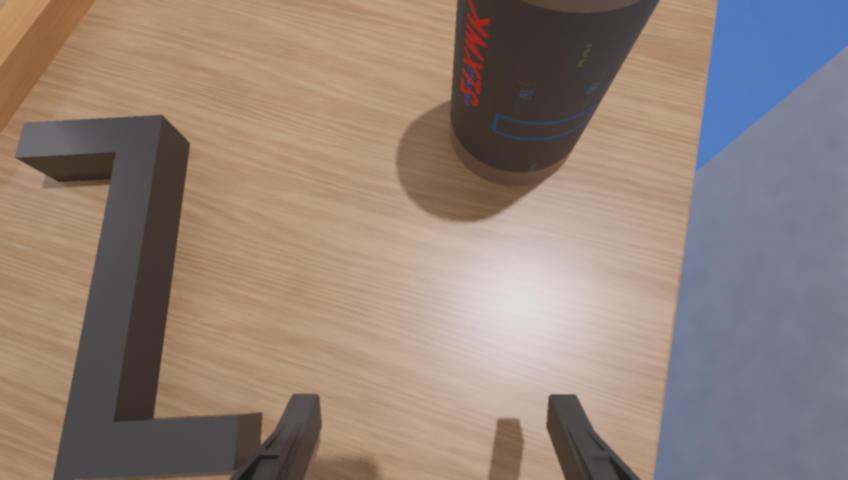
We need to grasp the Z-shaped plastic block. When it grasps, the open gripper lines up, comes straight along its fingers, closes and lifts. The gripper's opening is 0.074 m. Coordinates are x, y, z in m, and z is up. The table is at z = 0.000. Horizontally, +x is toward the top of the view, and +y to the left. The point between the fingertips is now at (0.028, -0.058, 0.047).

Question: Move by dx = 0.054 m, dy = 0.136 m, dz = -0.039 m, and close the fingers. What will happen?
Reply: It's held firmly, and lifts cleanly.

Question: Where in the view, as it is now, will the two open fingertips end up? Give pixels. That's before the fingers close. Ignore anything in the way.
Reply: (54, 280) and (214, 279)

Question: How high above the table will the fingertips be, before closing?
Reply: 0.008 m
